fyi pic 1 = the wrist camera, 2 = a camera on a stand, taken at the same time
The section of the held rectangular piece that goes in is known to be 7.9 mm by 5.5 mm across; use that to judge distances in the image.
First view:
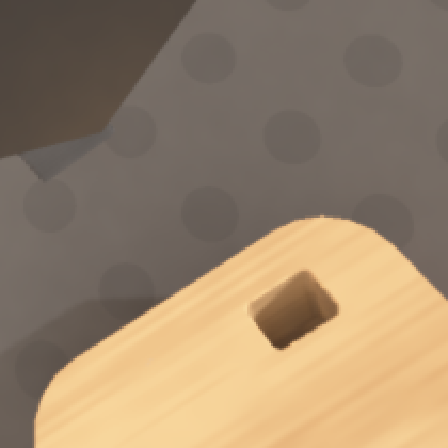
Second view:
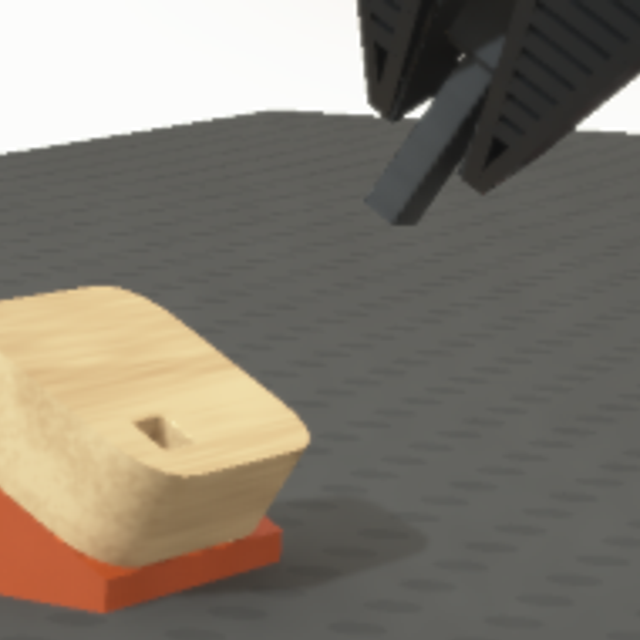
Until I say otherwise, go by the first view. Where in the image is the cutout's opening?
[291, 308]
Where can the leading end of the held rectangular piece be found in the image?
[65, 138]
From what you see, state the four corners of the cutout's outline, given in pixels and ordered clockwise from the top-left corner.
[242, 306], [305, 266], [342, 310], [276, 352]
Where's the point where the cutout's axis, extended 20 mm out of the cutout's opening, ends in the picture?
[260, 228]
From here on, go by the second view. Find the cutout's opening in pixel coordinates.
[164, 432]
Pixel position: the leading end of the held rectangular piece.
[389, 213]
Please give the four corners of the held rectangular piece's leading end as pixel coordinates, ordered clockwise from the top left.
[361, 200], [387, 200], [417, 225], [392, 226]
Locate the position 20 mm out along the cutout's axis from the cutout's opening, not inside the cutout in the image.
[236, 310]
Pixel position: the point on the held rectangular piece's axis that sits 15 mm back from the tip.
[455, 117]
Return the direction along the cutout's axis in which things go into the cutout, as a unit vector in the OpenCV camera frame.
[-0.42, 0.75, 0.51]
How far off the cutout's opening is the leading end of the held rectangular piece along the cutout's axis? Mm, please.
39 mm
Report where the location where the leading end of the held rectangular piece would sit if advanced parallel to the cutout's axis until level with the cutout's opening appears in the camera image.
[242, 452]
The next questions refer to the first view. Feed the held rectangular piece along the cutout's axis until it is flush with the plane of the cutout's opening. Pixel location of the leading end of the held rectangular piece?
[176, 311]
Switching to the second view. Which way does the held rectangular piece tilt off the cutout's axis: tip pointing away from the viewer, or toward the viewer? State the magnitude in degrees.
2.9 degrees toward
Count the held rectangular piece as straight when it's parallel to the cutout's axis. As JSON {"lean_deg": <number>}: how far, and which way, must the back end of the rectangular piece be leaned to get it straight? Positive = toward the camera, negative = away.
{"lean_deg": 2.9}
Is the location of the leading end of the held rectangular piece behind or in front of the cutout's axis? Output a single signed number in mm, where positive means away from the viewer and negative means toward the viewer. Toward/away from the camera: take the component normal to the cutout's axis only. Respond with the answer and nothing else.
8
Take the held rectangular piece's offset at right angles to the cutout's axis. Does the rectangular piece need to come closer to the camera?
Yes.
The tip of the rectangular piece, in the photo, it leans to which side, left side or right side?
left
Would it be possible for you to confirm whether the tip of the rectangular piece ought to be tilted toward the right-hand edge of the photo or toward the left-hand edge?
It ought to be tilted toward the right-hand edge.
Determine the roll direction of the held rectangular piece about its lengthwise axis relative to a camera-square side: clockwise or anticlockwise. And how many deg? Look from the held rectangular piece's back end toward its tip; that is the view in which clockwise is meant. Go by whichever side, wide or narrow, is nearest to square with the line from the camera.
19.8 degrees clockwise
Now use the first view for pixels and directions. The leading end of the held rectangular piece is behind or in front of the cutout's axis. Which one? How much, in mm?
5 mm behind
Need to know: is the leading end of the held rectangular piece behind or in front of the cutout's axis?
Behind
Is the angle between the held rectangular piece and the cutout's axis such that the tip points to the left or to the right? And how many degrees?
4.0 degrees right
